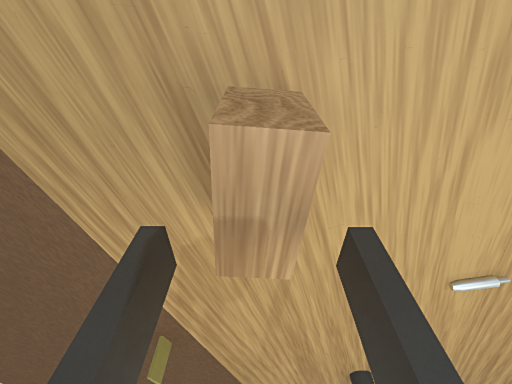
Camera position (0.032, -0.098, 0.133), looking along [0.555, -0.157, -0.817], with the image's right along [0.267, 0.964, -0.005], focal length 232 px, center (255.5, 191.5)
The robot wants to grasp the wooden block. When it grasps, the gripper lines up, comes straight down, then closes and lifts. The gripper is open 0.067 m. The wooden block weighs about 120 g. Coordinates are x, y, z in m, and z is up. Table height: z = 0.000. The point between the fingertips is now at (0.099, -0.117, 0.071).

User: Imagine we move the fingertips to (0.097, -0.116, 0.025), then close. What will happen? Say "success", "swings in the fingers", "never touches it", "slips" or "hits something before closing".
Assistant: success

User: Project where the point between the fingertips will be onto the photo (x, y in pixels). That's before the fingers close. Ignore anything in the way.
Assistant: (258, 179)

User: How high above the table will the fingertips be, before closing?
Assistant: 0.025 m

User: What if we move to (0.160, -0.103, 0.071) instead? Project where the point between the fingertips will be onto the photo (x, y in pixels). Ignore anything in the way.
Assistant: (311, 316)

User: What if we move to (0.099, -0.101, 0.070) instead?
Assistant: (296, 236)

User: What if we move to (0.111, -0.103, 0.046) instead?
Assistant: (289, 218)

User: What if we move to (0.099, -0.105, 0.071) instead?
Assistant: (285, 240)
